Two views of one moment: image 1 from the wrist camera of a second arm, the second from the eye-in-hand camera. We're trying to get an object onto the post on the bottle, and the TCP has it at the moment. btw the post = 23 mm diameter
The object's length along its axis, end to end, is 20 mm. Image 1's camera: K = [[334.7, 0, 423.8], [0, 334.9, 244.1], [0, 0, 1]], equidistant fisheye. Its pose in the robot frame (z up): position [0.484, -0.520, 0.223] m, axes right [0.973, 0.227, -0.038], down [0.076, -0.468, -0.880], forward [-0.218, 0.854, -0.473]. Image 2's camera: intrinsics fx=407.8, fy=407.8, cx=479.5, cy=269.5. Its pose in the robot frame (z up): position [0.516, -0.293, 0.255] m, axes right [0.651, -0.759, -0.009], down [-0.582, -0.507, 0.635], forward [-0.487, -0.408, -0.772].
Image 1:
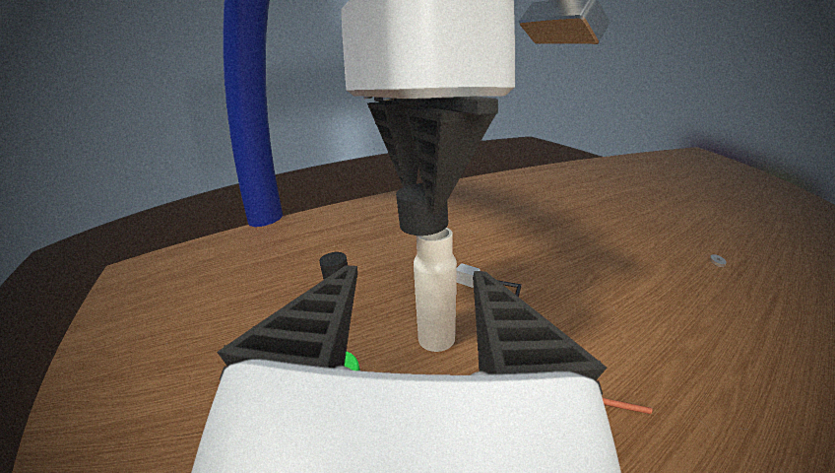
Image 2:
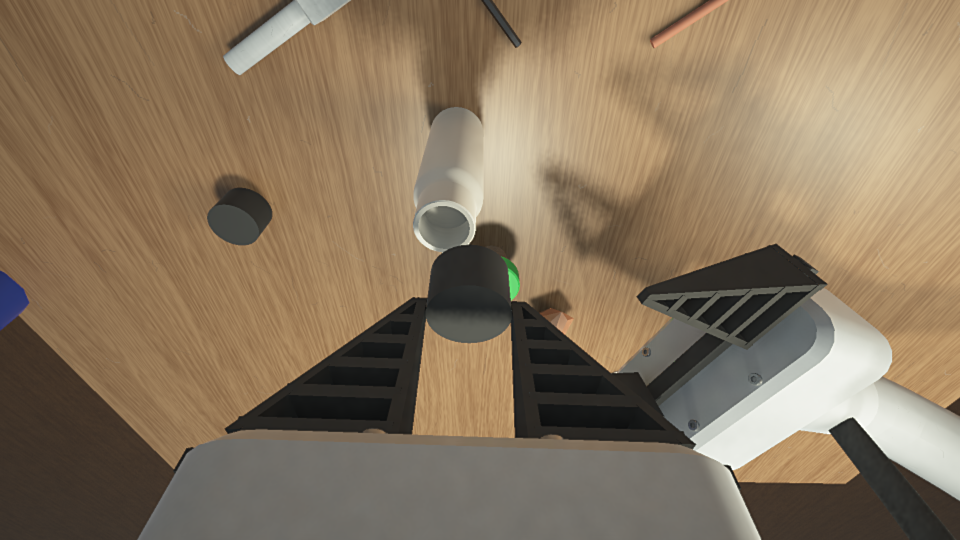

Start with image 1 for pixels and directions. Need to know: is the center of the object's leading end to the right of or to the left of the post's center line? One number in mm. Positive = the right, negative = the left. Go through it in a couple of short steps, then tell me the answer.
Leading end at [423, 224], post at [434, 232]
Gap along the axis ≈ 12.5 mm
Pushed straight on, it lands at [424, 243]
Its miss has a component of 9.7 px to the left
Scale that way ≈ 1.64 px/mm
Offset = 9.7 / 1.64 = 5.9 mm
Answer: -5.9
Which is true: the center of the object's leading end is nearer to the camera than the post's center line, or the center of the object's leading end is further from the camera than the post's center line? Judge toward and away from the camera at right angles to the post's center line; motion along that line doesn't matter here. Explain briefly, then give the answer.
Image 1: leading end at [423, 224], post at [434, 232]
Image 2: leading end at [469, 274], post at [444, 228]
Let g be the gap along the axis, d the offset away from image 1's camera, and s the offset to the right in image 1
s ≈ -5.9 mm
In image 1 it looks 5.1 mm out along the axis: 0.9 g + 0.44 d + 0.01 s = 5.1
In image 2 it looks 11.4 mm across the axis (right is positive): -0.95 d + 0.3 s = 11.4
Solving: g = 12.5 mm, d = -13.9 mm
Answer: nearer
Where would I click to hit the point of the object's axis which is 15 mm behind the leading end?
[422, 200]
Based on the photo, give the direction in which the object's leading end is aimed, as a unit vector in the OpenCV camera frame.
[0.07, 0.86, 0.50]
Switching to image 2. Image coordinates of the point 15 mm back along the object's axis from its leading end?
[469, 305]
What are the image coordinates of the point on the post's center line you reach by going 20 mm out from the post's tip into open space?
[439, 262]
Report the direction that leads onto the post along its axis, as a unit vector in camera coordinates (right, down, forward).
[0.01, -0.64, 0.77]
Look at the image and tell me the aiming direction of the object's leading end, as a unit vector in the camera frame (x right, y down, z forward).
[0.00, -0.67, 0.74]
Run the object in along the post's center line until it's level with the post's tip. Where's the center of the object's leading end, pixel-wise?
[470, 253]
